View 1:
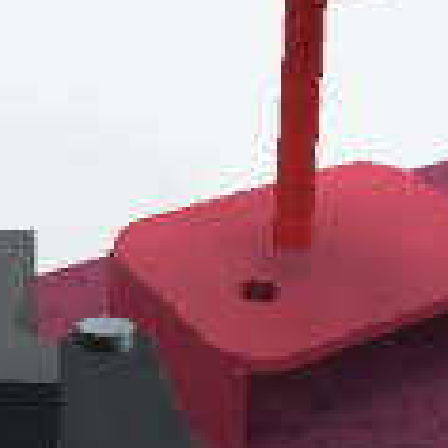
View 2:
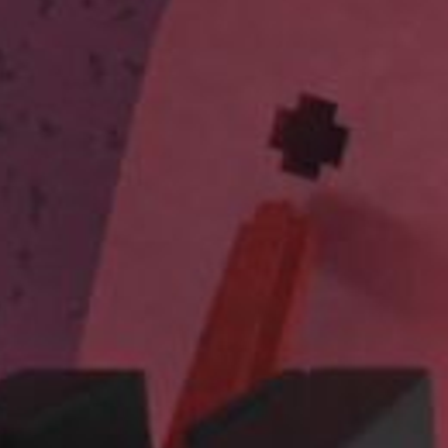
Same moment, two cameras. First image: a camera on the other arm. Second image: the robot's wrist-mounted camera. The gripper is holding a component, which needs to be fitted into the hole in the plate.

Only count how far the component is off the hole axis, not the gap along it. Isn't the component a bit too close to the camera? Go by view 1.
No

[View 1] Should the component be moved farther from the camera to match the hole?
No

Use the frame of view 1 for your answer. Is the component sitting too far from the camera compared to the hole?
Yes

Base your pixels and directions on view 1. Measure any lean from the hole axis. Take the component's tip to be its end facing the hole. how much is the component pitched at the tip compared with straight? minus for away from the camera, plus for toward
+20°

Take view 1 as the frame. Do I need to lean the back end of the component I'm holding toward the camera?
Yes.

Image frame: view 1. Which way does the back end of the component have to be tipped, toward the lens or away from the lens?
Toward the lens

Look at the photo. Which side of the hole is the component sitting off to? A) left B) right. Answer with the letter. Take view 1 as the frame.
B

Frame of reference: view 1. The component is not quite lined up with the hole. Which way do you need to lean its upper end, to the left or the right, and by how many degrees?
To the right, 3°
